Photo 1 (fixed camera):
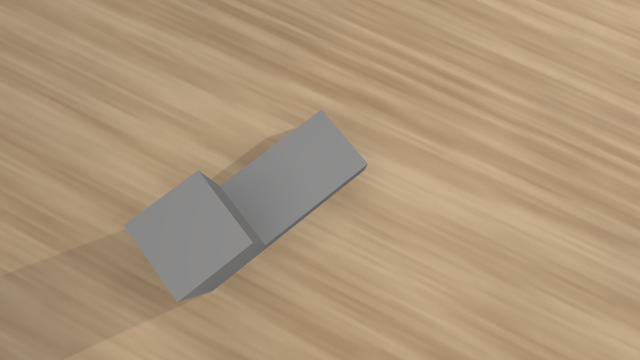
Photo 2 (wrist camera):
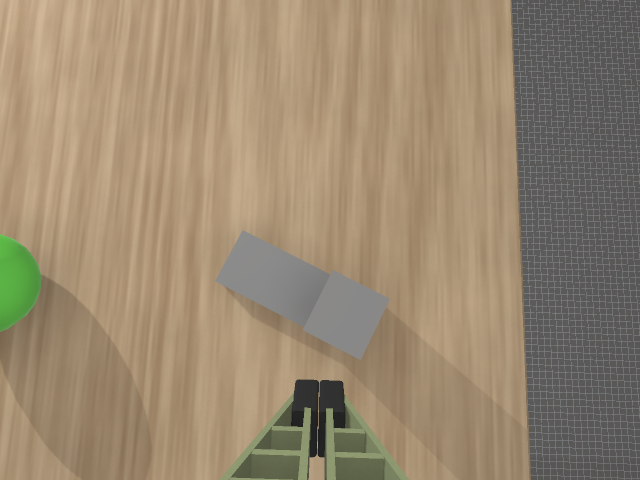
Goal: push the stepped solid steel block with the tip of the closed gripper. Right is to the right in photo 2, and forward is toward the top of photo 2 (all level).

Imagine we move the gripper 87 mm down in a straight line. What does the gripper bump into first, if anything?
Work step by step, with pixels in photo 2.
Path of the gripper's tip: (318, 401) to (319, 365)
Height above the table: 169 mm to 82 mm
Nothing is in the way.
Answer: Nothing
